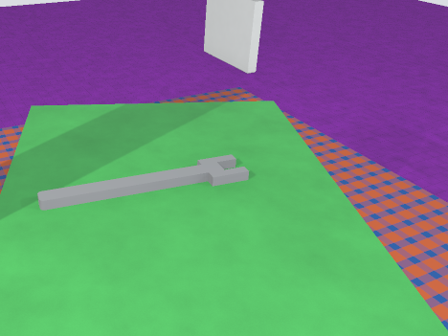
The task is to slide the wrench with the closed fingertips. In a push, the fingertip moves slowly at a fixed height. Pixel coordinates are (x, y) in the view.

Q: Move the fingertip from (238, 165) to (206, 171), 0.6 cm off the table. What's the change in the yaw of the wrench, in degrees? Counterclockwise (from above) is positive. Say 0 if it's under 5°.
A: 0
